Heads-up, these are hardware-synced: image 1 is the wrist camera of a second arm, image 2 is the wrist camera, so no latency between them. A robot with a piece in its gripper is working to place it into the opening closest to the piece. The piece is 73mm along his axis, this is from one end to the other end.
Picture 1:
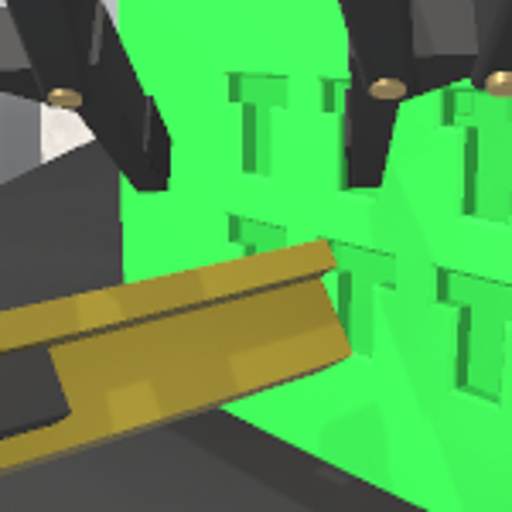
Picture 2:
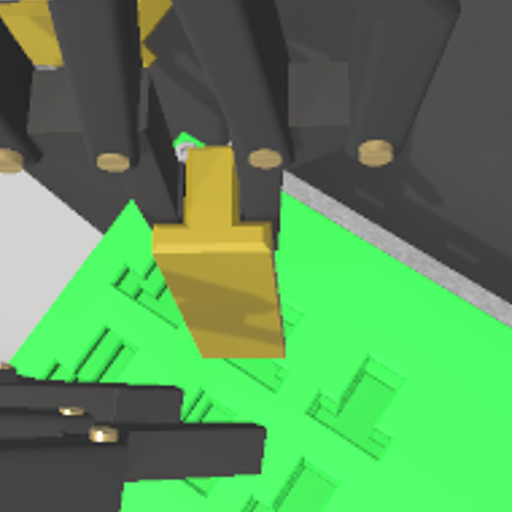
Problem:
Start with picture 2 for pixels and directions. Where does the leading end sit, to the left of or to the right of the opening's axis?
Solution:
Left
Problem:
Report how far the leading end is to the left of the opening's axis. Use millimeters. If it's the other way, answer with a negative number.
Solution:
4.1
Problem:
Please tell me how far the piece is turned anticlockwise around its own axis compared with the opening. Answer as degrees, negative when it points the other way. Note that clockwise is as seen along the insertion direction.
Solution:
34
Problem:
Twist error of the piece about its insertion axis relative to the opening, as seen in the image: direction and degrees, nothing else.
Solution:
counterclockwise 34°
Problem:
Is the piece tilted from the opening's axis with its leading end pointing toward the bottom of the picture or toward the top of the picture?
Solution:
Down
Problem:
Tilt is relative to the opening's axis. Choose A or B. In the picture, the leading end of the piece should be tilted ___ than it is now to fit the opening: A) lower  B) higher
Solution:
B
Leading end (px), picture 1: (321,310)
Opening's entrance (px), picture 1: (352,302)
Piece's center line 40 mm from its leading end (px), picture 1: (125,366)
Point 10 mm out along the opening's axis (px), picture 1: (311,311)
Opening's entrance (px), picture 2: (263,334)
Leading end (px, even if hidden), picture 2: (244,320)
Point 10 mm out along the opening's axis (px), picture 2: (261,325)
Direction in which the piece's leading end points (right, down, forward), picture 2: [0.05, 0.34, 0.94]
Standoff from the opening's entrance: 11.1 mm
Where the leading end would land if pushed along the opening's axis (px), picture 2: (247,331)
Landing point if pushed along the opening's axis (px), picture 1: (367,299)
